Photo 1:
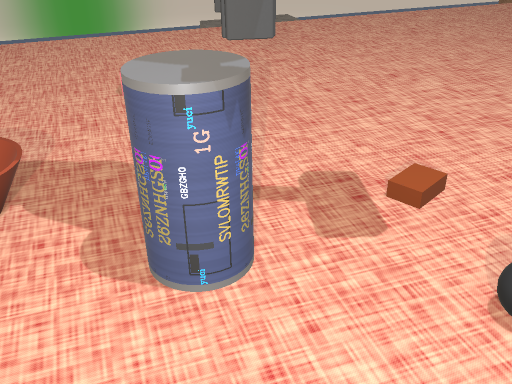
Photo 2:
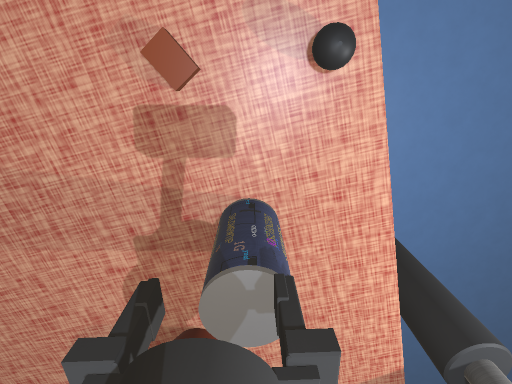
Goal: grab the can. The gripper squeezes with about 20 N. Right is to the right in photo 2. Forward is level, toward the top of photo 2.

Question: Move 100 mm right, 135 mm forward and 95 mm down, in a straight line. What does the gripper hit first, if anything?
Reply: Nothing

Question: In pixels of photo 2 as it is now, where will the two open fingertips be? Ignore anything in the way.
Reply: (318, 52) and (404, 50)

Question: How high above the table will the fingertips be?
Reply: 44 mm

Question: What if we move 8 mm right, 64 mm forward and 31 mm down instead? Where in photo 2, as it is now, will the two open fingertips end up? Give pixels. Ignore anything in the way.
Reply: (178, 172) and (284, 168)

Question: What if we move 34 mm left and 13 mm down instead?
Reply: (113, 281) and (216, 277)

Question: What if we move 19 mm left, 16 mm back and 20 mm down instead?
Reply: (146, 293) and (242, 290)

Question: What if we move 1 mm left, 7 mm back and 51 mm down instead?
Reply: (183, 254) and (266, 251)
